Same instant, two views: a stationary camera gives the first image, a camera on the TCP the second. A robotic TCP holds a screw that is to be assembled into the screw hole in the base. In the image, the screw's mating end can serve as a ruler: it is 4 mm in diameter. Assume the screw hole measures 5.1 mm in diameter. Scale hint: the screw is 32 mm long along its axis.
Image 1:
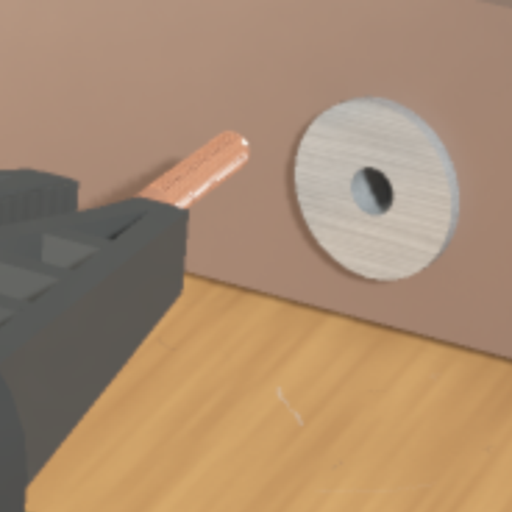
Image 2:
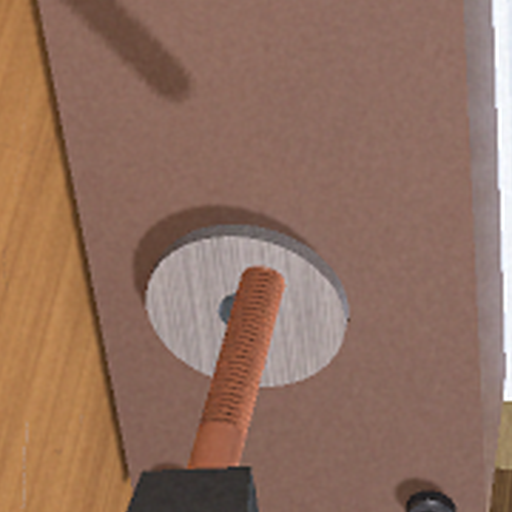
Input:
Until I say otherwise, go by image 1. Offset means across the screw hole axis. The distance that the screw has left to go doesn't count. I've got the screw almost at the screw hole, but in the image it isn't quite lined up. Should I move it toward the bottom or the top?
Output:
bottom

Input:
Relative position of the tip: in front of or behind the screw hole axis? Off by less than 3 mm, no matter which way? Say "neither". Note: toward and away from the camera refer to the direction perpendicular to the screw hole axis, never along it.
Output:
behind

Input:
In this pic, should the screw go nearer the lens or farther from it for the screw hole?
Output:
Nearer

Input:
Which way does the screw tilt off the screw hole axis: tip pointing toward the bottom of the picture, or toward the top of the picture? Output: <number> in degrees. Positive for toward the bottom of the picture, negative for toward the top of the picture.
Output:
-5

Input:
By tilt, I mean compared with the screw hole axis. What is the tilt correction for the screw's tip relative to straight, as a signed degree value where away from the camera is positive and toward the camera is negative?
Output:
-5°
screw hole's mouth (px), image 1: (372, 191)
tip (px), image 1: (232, 149)
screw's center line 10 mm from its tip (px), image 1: (187, 183)
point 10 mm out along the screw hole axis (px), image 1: (319, 220)
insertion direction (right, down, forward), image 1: [0.53, -0.43, 0.73]
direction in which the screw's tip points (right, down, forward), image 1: [0.42, -0.49, 0.76]
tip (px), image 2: (263, 280)
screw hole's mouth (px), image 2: (245, 313)
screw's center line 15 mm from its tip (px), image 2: (225, 420)
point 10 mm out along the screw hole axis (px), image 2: (223, 390)
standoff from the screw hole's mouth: 8.2 mm
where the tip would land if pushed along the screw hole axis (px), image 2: (280, 218)
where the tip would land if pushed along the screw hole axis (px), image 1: (276, 127)
